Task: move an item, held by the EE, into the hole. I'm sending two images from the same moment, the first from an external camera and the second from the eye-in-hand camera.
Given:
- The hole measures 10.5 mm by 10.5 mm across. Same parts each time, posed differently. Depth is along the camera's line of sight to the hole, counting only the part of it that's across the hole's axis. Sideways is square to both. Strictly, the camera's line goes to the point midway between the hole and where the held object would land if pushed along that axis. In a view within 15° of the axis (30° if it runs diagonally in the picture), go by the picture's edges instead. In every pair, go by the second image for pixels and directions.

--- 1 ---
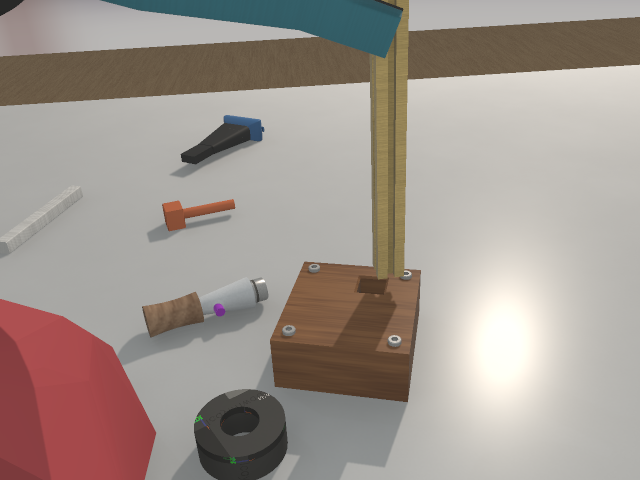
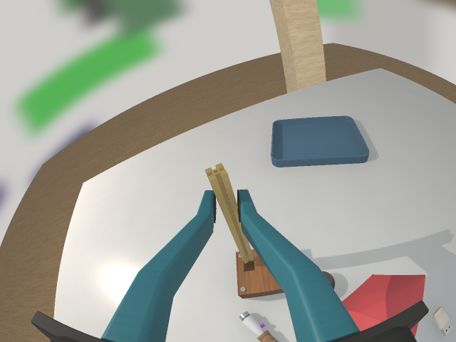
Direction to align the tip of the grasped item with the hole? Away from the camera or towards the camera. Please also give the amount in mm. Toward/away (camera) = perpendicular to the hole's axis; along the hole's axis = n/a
5.9 mm towards
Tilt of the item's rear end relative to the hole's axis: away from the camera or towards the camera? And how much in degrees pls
1.1 degrees towards
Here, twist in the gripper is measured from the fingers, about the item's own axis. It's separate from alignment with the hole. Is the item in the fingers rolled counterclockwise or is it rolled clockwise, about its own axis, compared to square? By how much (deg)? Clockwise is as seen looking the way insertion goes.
19.6 degrees counterclockwise
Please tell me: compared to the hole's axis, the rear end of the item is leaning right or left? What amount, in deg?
2.6 degrees right
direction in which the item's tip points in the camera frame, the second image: [0.22, 0.72, 0.66]

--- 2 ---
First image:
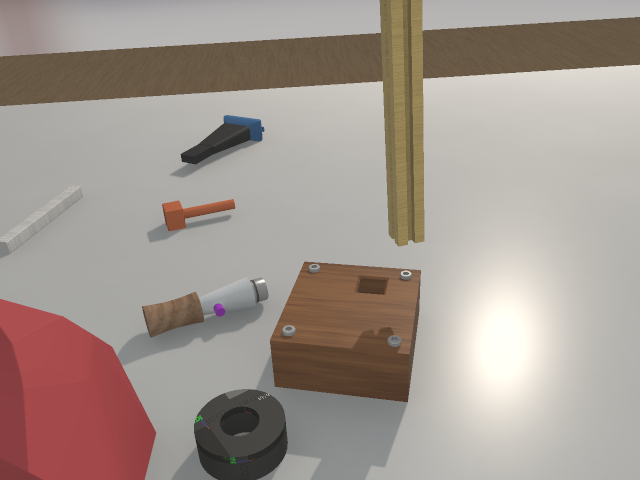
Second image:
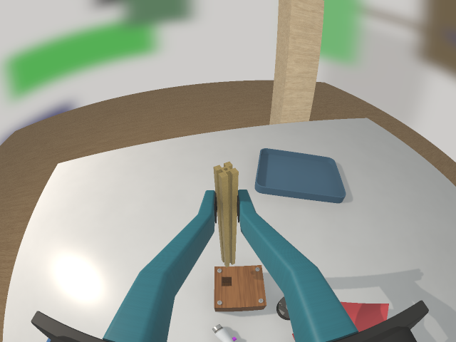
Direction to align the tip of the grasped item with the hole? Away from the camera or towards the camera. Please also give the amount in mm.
13.1 mm towards
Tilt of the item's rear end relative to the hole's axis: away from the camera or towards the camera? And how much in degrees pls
2.6 degrees towards
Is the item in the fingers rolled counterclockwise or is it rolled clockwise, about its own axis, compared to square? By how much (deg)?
26.7 degrees counterclockwise
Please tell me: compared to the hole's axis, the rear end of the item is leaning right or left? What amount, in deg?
0.9 degrees left
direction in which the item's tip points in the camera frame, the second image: [0.01, 0.76, 0.65]

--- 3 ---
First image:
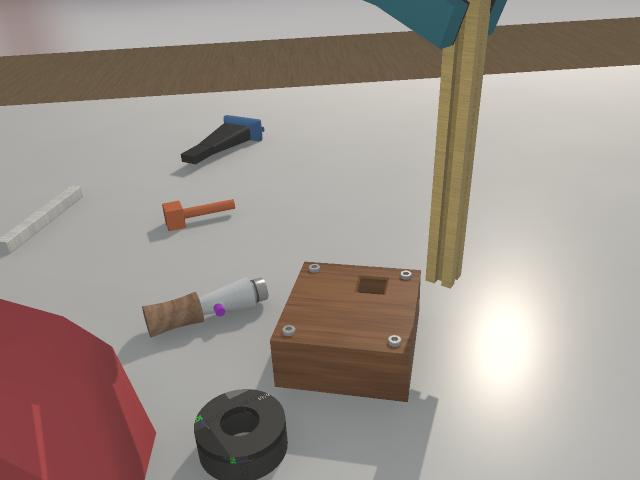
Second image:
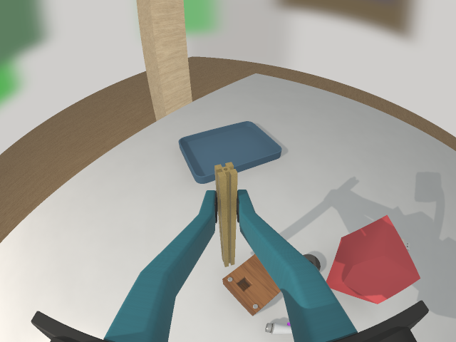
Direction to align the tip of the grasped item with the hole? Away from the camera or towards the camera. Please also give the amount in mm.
20.9 mm towards
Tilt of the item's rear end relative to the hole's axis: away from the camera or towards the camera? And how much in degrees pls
2.1 degrees away
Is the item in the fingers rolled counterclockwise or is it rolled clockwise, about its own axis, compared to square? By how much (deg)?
16.8 degrees counterclockwise
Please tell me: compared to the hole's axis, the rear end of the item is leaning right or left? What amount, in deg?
0.1 degrees right
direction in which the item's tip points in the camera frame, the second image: [0.01, 0.76, 0.65]

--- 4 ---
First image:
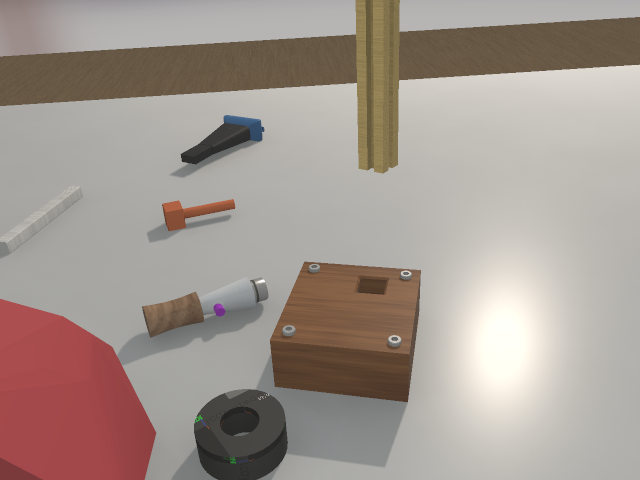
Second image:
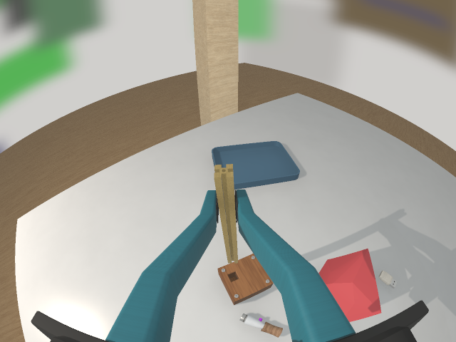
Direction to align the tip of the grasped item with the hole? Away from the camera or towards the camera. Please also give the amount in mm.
2.3 mm towards
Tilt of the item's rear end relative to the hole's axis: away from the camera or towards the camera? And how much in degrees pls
2.0 degrees towards
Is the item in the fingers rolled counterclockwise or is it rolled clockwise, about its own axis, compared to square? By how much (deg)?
0.8 degrees clockwise
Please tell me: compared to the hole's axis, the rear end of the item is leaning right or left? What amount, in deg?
2.7 degrees left
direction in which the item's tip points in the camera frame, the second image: [0.06, 0.73, 0.68]
